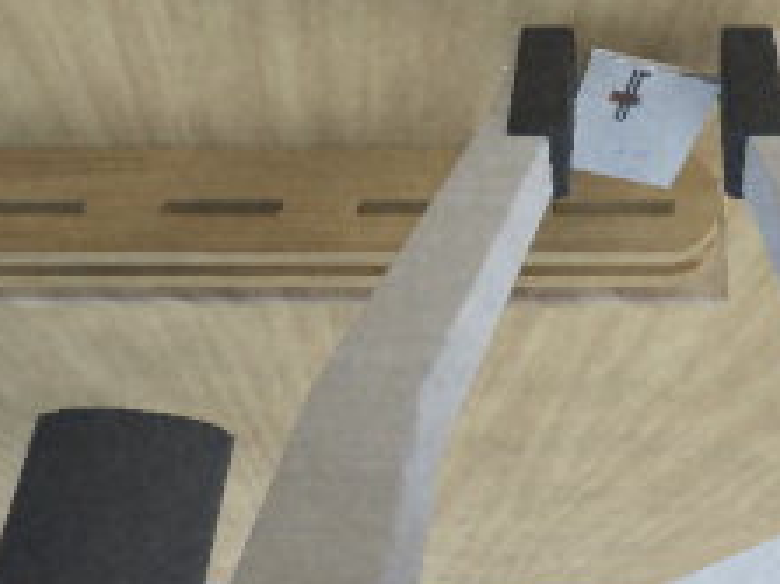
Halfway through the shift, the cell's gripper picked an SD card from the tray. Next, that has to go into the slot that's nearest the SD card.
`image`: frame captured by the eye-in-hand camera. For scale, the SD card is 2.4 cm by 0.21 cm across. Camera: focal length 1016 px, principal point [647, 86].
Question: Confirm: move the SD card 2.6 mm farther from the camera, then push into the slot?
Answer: Not yet. That move goes the wrong way. Tilt the SD card's rear end 17° left and 9° closer to the camera, pivoting on its leading end. Turn it 3° counterclockwise, as seen from its rear end. Shift the SD card 2.6 mm closer to the camera. Then slide it straight in.
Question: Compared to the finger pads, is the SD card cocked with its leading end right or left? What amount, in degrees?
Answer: Left, 17°
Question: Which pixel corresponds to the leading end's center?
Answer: [611, 172]
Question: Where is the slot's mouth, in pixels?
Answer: [613, 207]
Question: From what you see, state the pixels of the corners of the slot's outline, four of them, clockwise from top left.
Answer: [553, 201], [673, 201], [673, 213], [552, 213]
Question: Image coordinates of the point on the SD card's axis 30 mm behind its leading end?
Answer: [655, 73]
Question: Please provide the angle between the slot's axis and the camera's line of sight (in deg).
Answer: 25°
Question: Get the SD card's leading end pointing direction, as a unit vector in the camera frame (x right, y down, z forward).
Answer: [-0.29, 0.64, 0.71]
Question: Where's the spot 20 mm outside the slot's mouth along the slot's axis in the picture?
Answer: [610, 161]
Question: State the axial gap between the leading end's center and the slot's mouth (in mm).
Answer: 10.6 mm
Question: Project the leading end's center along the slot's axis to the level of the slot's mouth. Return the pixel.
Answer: [612, 195]
